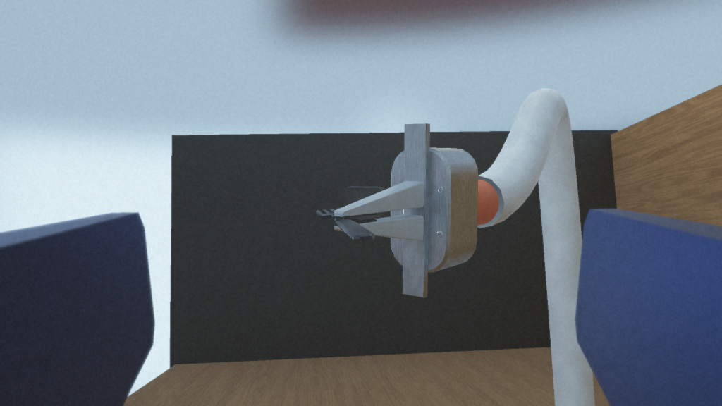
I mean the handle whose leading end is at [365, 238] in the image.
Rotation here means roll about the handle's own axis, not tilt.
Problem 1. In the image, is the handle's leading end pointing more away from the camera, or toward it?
toward
